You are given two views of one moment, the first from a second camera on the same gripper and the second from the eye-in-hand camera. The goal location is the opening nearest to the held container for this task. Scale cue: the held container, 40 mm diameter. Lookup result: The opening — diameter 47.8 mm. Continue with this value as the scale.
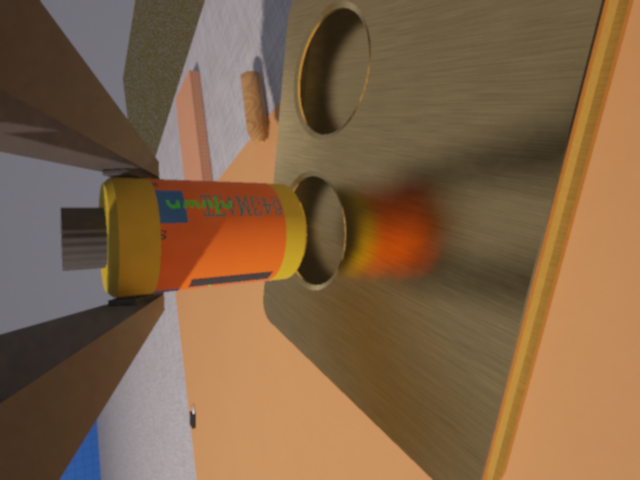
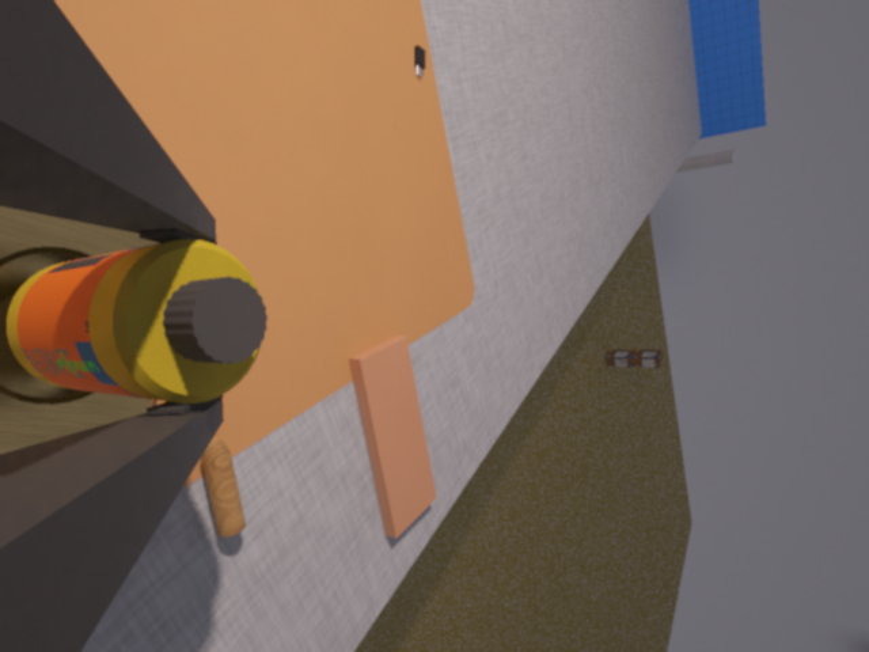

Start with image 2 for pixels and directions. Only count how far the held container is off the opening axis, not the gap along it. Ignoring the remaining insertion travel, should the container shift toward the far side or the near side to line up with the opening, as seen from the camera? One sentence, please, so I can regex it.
It should shift toward the near side.

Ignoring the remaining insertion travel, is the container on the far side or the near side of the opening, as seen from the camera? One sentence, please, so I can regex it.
It is on the far side.
